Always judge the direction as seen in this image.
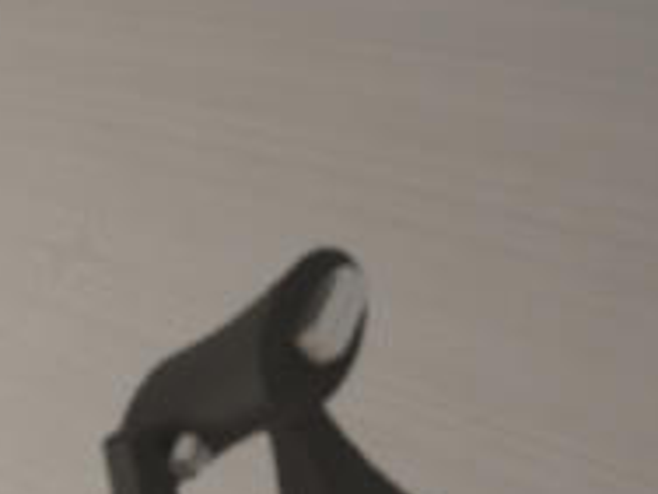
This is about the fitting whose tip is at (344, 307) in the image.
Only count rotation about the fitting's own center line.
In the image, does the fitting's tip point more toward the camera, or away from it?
toward
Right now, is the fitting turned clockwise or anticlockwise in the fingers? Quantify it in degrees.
anticlockwise, 22°
